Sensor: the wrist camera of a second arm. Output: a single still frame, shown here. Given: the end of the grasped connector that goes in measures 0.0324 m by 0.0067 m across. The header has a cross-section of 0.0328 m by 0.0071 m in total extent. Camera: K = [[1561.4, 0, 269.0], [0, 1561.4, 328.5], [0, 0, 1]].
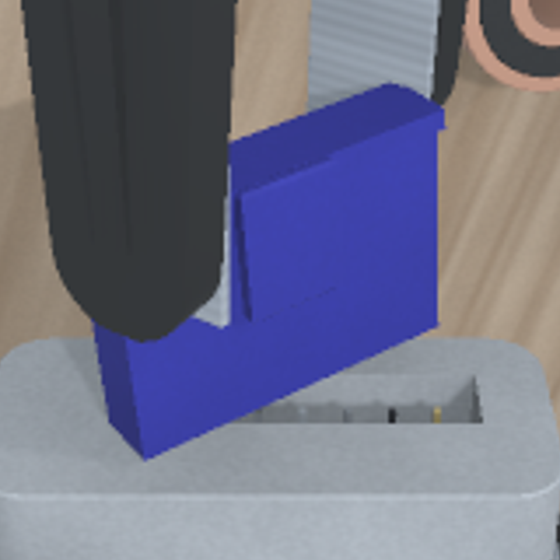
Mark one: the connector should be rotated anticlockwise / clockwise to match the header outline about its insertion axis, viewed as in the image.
clockwise
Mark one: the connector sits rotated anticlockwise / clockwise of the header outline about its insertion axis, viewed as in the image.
anticlockwise
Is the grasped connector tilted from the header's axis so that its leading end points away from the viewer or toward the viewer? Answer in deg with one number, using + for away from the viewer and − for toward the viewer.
0
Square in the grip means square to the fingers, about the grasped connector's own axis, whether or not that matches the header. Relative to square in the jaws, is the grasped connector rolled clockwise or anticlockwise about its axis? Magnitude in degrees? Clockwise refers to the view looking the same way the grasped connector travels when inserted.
25° clockwise
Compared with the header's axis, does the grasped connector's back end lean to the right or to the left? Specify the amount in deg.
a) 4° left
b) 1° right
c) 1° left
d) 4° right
a
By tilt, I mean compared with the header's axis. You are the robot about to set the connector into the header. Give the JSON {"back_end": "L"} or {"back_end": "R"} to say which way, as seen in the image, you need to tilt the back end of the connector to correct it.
{"back_end": "R"}
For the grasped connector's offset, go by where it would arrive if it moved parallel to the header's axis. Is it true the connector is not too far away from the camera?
No
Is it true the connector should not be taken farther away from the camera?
Yes
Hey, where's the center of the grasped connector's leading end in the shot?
(278, 375)
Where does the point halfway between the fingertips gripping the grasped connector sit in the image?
(271, 211)
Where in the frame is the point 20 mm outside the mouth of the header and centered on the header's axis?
(306, 215)
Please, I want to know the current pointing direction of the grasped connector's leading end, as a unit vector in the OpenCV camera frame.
[0.07, 0.80, 0.59]
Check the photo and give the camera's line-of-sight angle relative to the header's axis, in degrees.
51
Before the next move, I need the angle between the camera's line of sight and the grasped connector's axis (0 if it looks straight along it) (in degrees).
52
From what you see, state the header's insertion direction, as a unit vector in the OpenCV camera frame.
[0.00, 0.81, 0.59]
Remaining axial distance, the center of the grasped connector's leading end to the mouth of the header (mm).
1 mm
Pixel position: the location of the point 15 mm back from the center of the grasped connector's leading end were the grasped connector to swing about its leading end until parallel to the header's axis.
(279, 240)
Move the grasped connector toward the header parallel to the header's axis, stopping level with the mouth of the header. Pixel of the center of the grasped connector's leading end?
(278, 386)
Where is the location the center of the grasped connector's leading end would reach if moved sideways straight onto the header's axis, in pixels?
(303, 387)
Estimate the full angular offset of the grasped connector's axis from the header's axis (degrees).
4
